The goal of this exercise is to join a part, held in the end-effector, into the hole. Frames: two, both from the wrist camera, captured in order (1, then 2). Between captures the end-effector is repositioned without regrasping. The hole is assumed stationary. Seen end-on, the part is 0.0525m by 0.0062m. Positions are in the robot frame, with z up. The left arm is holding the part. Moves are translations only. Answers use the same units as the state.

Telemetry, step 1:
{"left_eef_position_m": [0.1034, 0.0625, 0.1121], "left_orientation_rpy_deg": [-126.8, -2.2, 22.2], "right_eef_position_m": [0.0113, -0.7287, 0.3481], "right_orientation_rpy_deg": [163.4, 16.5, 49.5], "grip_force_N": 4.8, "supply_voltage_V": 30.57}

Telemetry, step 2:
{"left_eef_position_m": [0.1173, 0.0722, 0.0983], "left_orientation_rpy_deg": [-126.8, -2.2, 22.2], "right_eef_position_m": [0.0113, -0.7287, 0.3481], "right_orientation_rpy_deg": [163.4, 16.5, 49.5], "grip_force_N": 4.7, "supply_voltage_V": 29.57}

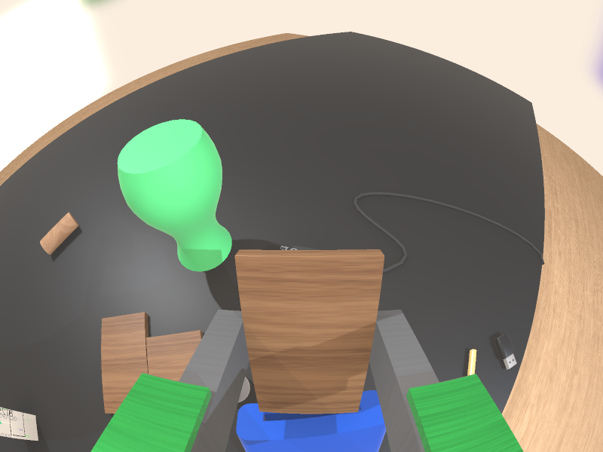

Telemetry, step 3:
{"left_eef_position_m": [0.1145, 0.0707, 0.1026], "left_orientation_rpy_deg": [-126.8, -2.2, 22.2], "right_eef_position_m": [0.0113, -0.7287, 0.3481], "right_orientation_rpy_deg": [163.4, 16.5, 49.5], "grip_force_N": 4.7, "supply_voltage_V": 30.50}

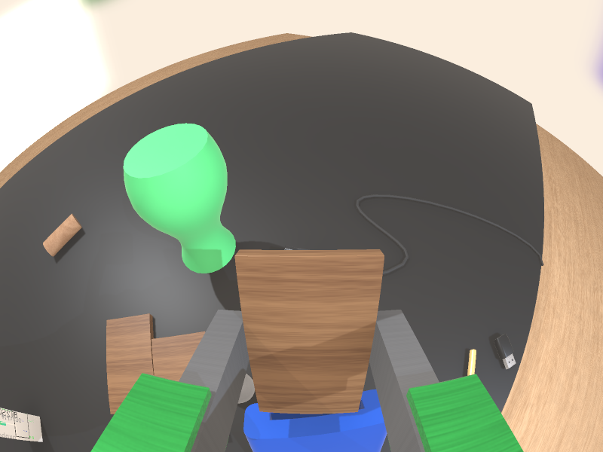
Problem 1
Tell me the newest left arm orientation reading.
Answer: [-126.8, -2.2, 22.2]
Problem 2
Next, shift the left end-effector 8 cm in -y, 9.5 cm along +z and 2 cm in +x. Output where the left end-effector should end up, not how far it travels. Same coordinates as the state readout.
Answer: [0.1345, -0.0093, 0.1976]
